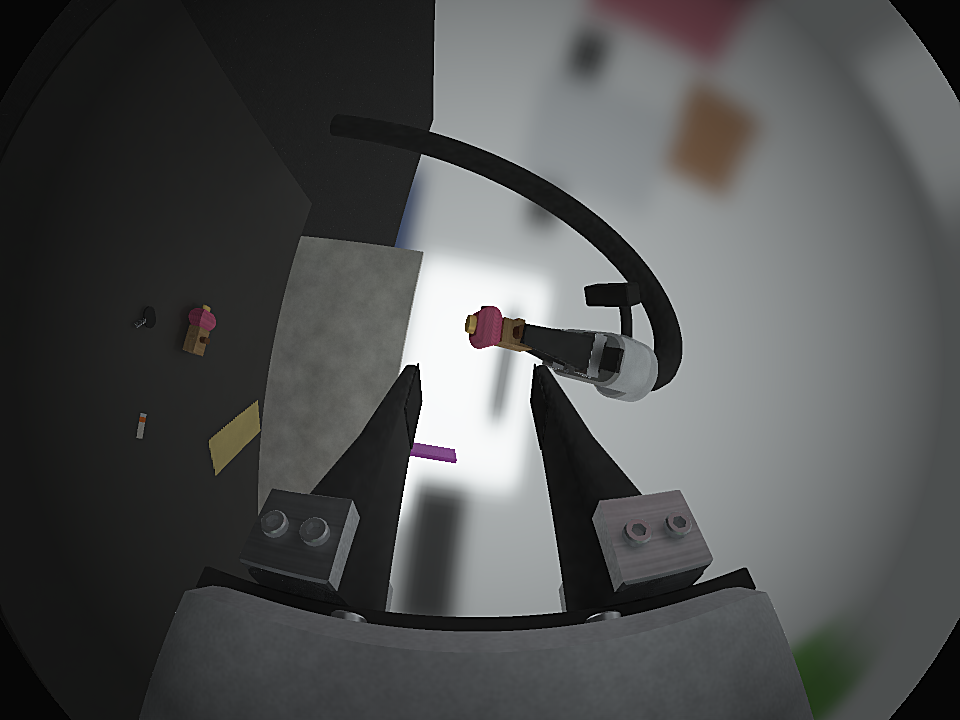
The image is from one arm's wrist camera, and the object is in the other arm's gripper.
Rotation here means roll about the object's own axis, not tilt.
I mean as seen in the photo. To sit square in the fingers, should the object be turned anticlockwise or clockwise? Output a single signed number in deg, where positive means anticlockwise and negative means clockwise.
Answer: -12

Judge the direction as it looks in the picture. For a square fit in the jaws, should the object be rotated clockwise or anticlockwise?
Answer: clockwise
